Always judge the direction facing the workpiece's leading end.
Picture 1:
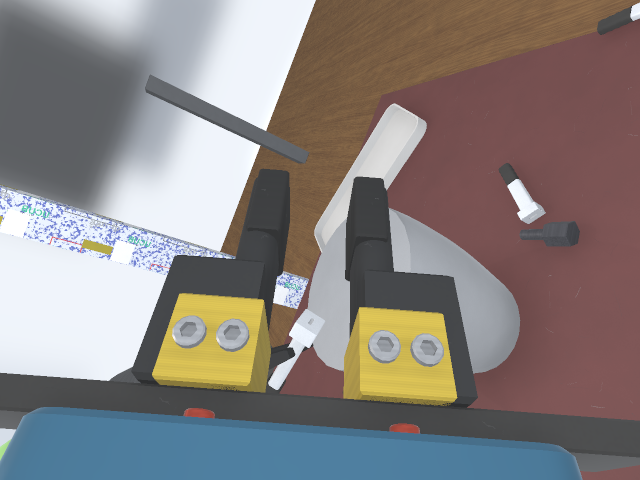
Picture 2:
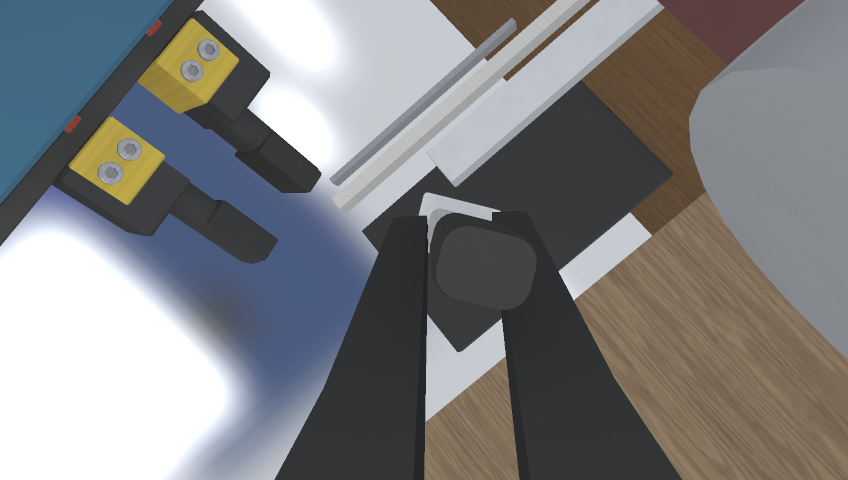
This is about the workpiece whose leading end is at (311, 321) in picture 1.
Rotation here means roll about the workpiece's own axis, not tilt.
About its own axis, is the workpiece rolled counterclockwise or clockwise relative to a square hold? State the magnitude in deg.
Counterclockwise, 17°
